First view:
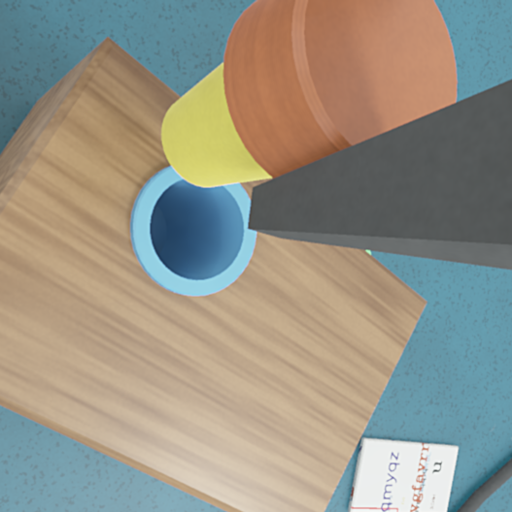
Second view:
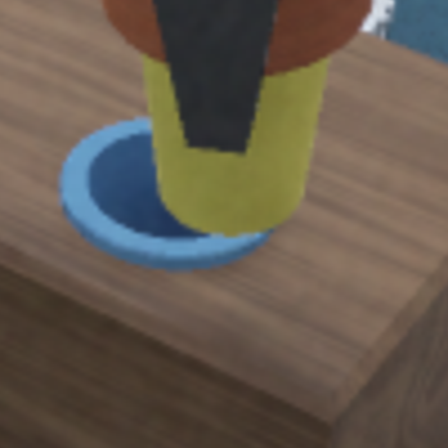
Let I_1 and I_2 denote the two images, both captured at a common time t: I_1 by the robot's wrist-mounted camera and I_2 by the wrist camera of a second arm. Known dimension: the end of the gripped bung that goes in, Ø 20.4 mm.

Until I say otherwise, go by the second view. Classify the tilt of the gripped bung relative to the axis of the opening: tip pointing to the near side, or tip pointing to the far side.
far side
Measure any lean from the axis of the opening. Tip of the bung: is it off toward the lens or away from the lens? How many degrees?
Away from the lens, 7°
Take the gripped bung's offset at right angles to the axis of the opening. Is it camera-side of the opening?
Yes.
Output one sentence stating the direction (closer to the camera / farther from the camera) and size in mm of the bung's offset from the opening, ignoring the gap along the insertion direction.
The bung is 14.8 mm closer to the camera.
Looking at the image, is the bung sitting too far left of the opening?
No
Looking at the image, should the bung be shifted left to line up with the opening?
Yes
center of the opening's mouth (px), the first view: (198, 229)
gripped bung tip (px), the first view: (203, 141)
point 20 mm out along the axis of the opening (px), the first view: (245, 227)
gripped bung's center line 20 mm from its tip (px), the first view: (267, 112)
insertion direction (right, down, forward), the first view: [-0.50, -0.07, 0.86]
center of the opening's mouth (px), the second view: (171, 183)
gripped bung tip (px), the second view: (231, 183)
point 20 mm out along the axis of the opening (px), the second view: (187, 53)
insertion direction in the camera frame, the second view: [-0.01, 0.74, 0.67]
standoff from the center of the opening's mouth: 13.3 mm
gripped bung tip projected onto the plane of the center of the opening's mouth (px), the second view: (218, 269)
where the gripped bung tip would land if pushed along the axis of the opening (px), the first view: (175, 149)
